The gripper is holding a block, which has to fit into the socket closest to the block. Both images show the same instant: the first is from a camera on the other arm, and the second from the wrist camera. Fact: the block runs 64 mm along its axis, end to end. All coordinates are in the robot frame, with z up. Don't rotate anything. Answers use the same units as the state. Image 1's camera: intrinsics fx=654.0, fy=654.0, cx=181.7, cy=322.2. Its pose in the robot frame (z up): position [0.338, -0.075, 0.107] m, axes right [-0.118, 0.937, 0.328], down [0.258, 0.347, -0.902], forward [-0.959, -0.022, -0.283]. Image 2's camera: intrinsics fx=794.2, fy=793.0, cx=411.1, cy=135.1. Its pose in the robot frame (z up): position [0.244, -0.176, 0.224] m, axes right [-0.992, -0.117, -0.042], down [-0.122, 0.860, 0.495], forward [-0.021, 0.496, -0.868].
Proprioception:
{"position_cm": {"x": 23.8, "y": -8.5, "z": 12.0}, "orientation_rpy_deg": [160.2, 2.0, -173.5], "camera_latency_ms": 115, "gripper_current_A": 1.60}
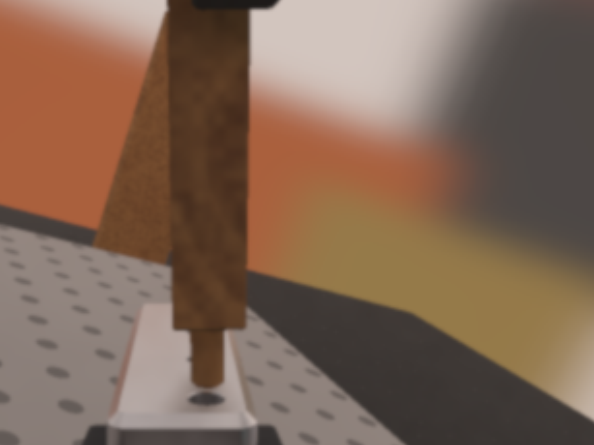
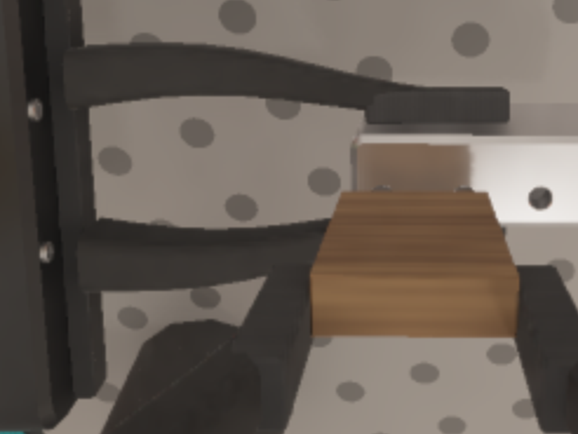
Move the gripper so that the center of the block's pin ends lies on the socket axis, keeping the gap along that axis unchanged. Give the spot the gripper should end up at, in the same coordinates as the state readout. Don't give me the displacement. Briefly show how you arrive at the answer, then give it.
Now at {"x": 23.8, "y": -8.5, "z": 12.0}
Move by {"x": -0.2, "y": 0.0, "z": 0.0}
x: 23.8 - 0.2 = 23.6
y: -8.5 + 0.0 = -8.5
z: 12.0 + 0.0 = 12.0
=> {"x": 23.6, "y": -8.5, "z": 12.0}
